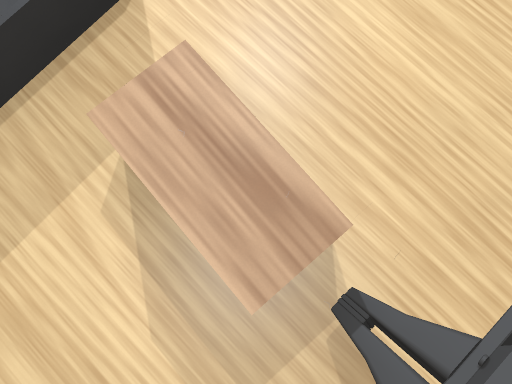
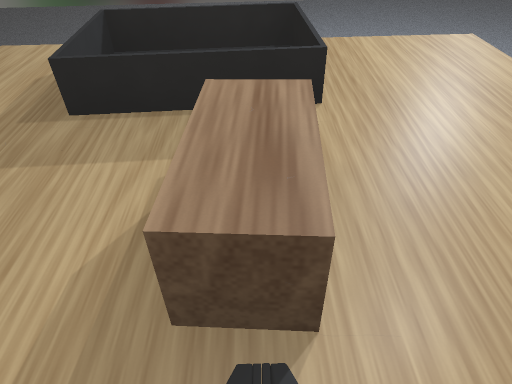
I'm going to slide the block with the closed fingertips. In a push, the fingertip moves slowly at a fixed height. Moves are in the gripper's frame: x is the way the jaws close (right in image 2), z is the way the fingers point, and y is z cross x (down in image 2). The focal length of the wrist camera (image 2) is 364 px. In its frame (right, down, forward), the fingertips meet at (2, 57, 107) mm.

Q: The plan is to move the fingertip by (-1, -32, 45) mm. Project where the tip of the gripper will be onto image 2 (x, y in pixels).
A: (255, 243)

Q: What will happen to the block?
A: It slides along with almost no turn.
